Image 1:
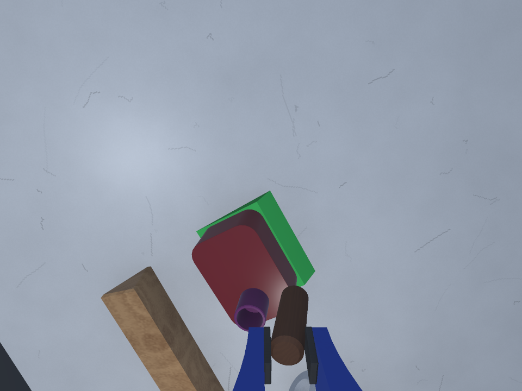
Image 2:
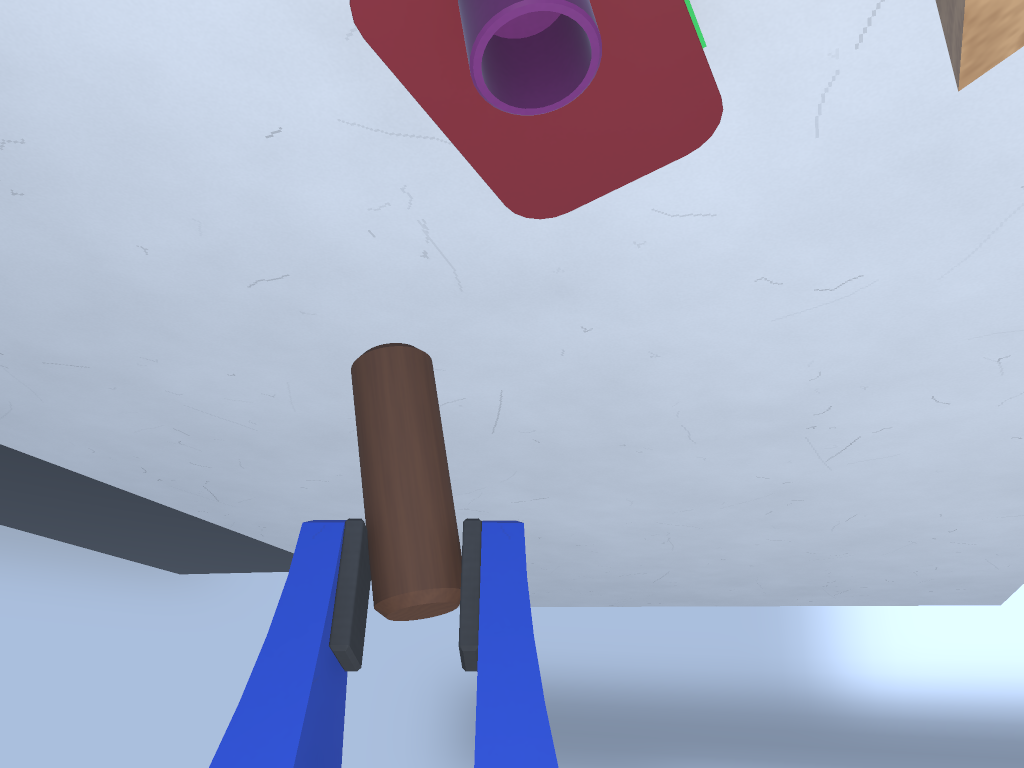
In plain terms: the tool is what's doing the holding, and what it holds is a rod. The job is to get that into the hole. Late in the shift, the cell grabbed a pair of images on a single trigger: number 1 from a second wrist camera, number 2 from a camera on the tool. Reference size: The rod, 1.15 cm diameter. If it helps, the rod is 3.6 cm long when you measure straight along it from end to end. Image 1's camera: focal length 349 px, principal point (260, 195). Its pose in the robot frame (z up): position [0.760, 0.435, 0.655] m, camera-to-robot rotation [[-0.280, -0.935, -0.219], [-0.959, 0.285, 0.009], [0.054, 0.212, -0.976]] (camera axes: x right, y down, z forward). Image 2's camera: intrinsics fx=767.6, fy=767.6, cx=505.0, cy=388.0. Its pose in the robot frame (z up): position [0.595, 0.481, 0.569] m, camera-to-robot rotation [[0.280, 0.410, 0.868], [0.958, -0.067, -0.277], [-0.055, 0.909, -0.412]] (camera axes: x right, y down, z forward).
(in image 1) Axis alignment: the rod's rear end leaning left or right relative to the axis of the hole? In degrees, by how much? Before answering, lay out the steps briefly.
Tip at (294, 296)
30 mm back along its center line: (287, 341)
If it were straight, that would be at (291, 347)
The difference has a component of 4.2 px left
At about 2.95 px/mm, that's 4.2 / 2.95 = 1.4 mm
Its rear end leans asin(1.4 / 30) = 3° that way, so its tip points right
Final answer: left, 3°
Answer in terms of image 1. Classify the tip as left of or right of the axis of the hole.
right
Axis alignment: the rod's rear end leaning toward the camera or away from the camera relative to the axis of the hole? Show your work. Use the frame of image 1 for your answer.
Tip at (294, 296)
30 mm back along its center line: (287, 341)
If it were straight, that would be at (291, 347)
The difference has a component of 4.2 px toward the camera
At about 2.37 px/mm, that's 4.2 / 2.37 = 1.8 mm
Its rear end leans asin(1.8 / 30) = 3° that way, so its tip points away from the camera
Final answer: toward
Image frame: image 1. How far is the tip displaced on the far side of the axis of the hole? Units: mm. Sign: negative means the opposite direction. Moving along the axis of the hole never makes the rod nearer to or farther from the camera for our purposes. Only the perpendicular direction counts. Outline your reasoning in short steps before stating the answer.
Image 1: tip at (294, 296), hole at (249, 319)
Image 2: tip at (390, 359), hole at (536, 62)
Let g be the gap along the axis, d the offset away from image 1's camera, and s the offset to the right in image 1
s ≈ 18.8 mm
In image 1 it looks -13.7 mm out along the axis: 0.63 g + 0.78 d - 0.06 s = -13.7
In image 2 it looks 32.1 mm out along the axis: 0.61 g - 0.73 d - 0.29 s = 32.1
Solving: g = 21.5 mm, d = -33.5 mm
Final answer: -33.5
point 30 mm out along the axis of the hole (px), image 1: (238, 363)
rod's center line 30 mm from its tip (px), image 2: (416, 565)
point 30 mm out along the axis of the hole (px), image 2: (581, 246)
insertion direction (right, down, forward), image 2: [-0.14, -0.85, 0.50]
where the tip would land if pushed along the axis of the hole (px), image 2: (382, 245)
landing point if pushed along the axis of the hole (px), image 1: (296, 270)
